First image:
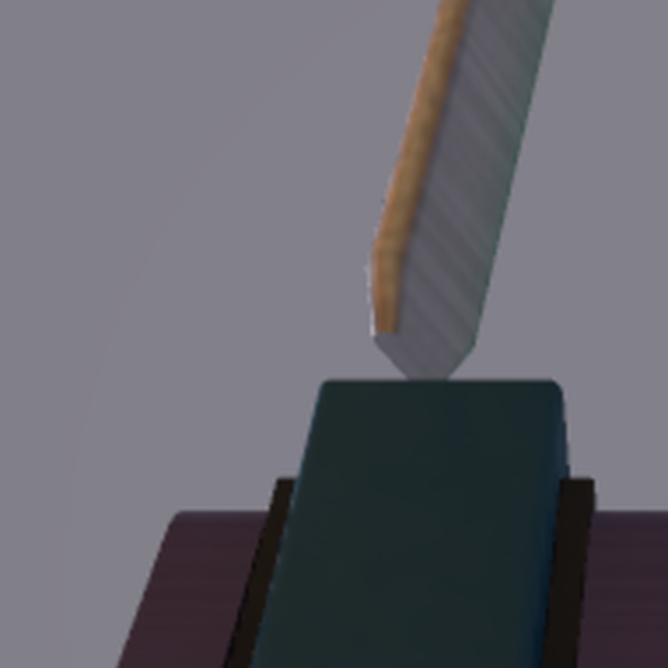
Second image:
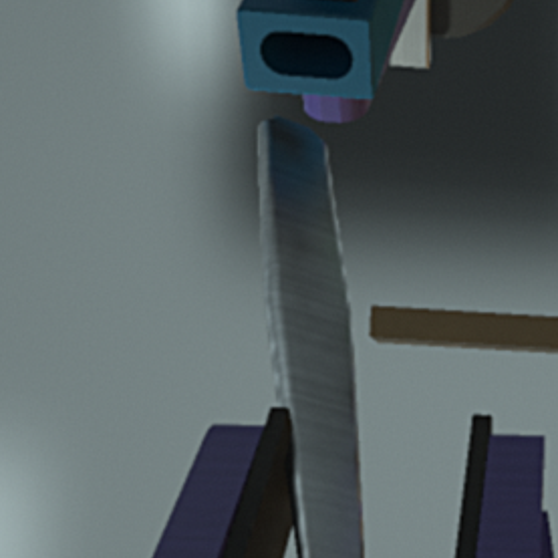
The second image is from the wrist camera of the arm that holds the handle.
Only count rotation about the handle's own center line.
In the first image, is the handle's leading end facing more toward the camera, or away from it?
toward
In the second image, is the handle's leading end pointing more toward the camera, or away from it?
away
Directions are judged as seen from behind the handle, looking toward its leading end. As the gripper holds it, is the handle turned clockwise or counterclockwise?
clockwise
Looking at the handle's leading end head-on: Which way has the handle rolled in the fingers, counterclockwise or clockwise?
counterclockwise
